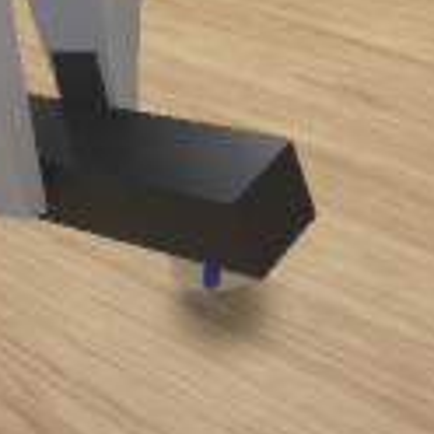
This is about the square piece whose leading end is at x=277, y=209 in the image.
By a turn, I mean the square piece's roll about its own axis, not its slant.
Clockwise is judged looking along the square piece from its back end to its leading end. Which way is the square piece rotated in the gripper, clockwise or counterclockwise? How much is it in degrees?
clockwise, 14°

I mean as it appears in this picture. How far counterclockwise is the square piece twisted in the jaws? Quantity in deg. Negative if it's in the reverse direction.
14

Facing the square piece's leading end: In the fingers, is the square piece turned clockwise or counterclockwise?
counterclockwise
